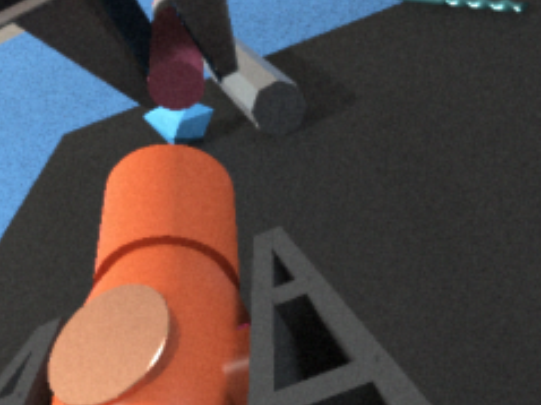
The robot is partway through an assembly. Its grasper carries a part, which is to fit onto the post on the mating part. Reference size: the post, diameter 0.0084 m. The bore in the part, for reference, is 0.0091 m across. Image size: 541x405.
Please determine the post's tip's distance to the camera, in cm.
12.5 cm
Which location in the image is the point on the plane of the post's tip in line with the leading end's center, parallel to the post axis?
(170, 73)
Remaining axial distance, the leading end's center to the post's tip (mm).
29.6 mm
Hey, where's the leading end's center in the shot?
(169, 193)
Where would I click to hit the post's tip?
(176, 86)
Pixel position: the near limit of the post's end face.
(176, 60)
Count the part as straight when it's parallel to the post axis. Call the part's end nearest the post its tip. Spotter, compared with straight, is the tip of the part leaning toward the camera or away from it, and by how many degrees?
Toward the camera, 6°
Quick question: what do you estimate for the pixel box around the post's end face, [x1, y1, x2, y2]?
[148, 61, 204, 110]
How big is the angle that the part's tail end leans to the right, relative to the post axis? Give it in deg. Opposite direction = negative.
-1
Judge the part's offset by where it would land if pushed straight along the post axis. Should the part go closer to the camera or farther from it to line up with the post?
Farther
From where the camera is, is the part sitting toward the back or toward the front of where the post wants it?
front
